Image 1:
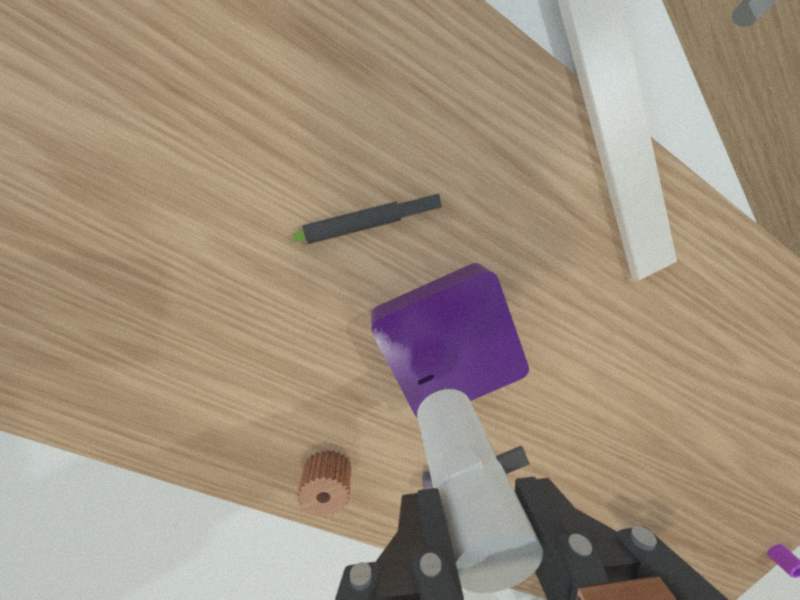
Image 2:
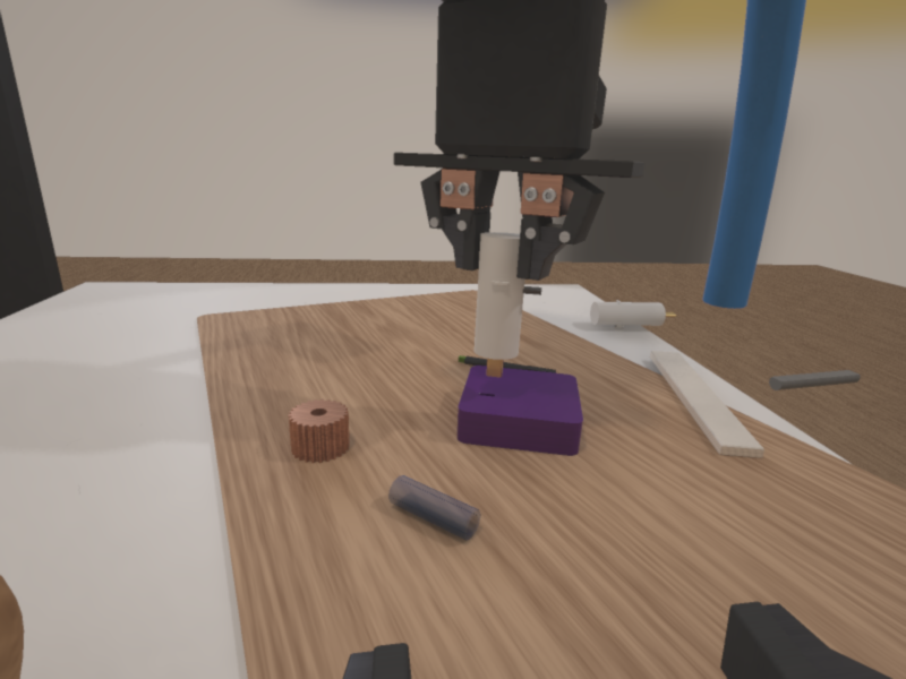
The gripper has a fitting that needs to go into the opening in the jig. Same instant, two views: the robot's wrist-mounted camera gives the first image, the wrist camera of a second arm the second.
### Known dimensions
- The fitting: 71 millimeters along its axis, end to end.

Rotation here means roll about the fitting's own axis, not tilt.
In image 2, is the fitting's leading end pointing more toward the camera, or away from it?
Away

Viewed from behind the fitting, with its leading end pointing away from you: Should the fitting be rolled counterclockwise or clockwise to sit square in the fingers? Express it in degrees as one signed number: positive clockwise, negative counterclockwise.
21.0
